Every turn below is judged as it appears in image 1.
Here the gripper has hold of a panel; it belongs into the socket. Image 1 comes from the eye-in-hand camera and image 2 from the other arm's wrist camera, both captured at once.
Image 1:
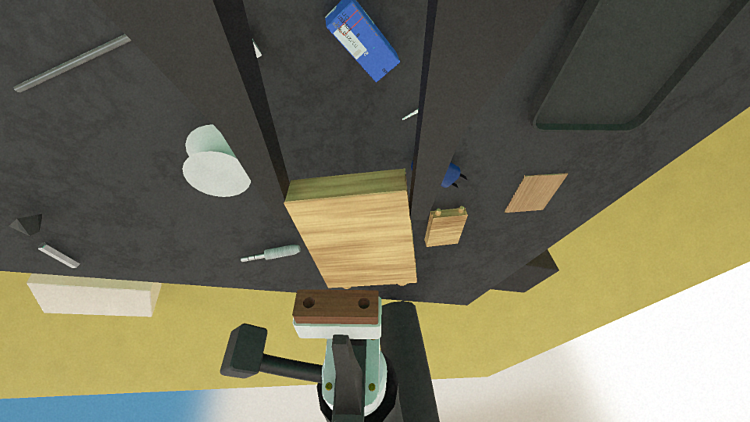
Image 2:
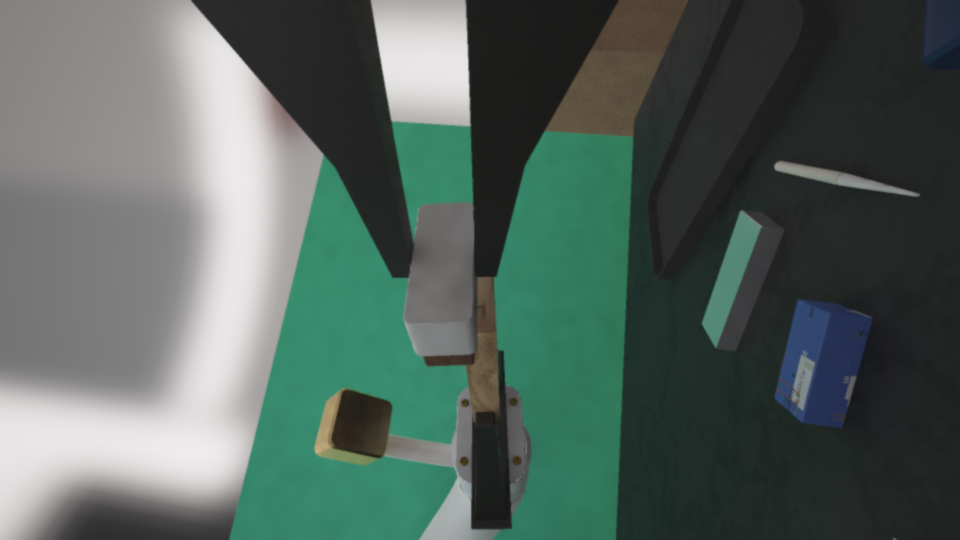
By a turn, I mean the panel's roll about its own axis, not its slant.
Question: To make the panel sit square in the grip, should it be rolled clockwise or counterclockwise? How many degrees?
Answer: 0 degrees
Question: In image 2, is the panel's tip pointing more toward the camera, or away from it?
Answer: toward
